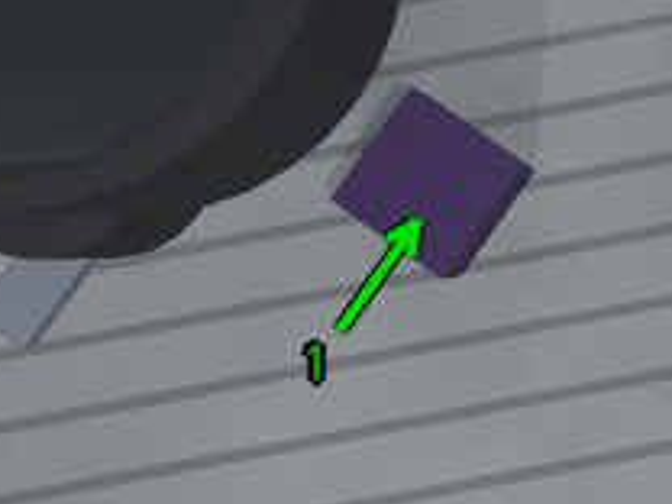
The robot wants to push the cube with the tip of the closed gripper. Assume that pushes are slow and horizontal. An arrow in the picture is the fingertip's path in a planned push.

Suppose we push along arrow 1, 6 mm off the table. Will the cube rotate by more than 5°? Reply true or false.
false
